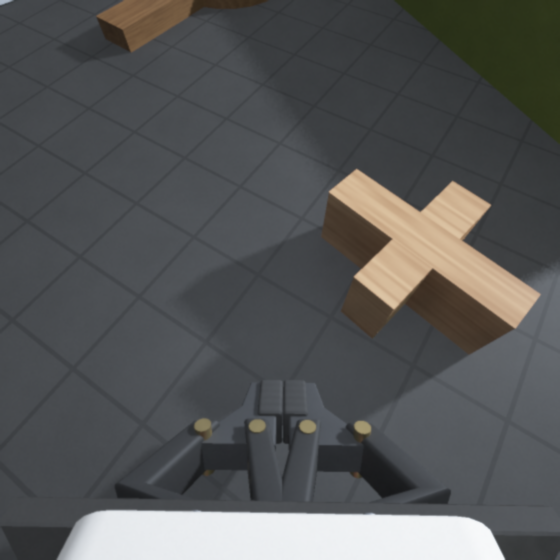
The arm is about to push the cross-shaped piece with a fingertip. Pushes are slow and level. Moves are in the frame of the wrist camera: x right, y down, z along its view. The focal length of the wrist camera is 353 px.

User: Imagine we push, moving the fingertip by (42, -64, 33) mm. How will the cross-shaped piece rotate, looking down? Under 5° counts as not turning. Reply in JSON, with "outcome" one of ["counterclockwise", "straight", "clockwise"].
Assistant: {"outcome": "clockwise"}

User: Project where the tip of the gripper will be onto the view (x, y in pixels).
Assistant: (378, 222)

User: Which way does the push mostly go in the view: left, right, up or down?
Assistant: up

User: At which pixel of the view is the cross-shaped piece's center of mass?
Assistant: (412, 260)

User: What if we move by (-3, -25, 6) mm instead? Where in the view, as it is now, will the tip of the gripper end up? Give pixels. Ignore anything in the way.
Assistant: (275, 320)

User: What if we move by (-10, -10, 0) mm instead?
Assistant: (253, 365)
